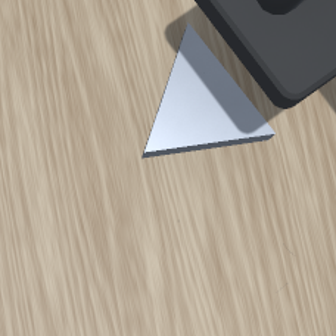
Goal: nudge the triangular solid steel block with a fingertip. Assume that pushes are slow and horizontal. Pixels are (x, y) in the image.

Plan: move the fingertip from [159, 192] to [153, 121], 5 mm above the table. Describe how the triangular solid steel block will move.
It slides, and turns clockwise by about 35° (seen from above).

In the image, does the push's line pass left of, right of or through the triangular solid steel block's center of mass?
Left of it

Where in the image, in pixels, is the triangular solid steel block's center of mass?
[200, 105]

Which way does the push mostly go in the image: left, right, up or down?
up
